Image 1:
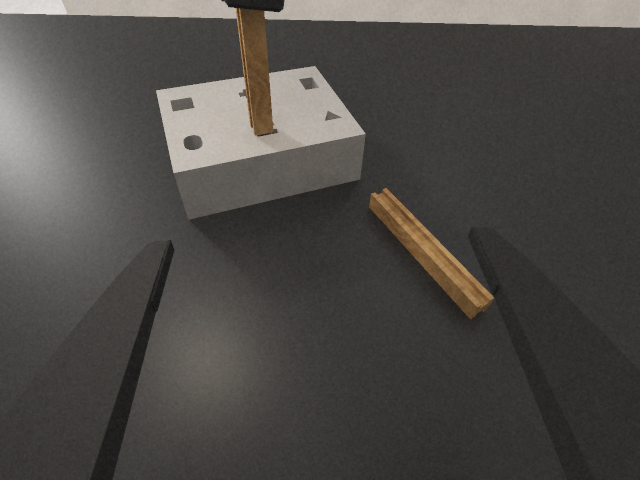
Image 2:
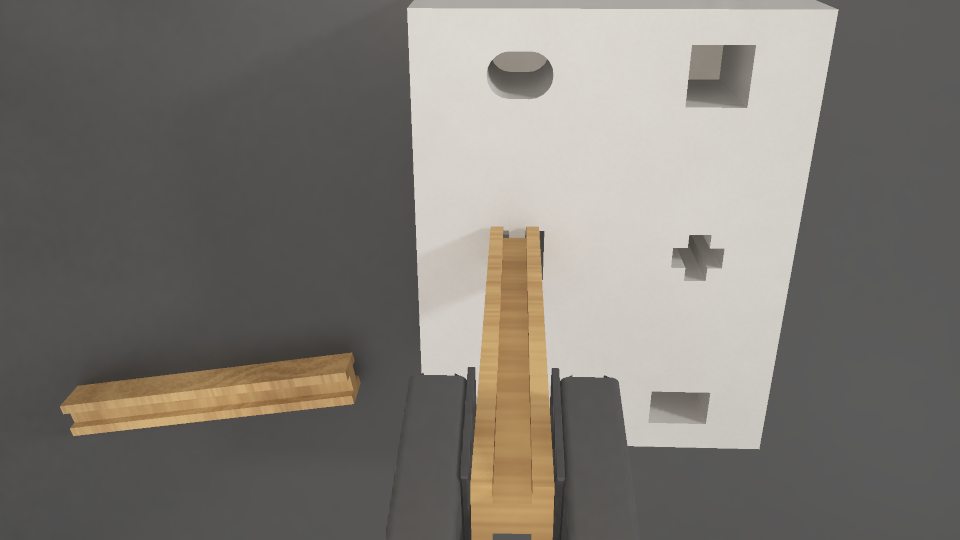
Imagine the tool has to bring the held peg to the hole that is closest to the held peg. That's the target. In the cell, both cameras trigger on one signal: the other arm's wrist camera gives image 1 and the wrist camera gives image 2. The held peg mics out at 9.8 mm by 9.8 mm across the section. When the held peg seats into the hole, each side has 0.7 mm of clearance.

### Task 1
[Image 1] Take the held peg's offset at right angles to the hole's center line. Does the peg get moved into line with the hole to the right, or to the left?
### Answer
right

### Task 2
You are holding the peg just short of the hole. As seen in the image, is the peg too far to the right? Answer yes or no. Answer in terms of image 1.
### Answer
No

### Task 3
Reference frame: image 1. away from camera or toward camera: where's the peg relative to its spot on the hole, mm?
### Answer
toward camera, 0.9 mm

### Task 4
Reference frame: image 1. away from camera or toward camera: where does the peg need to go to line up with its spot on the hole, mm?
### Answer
away from camera, 0.9 mm
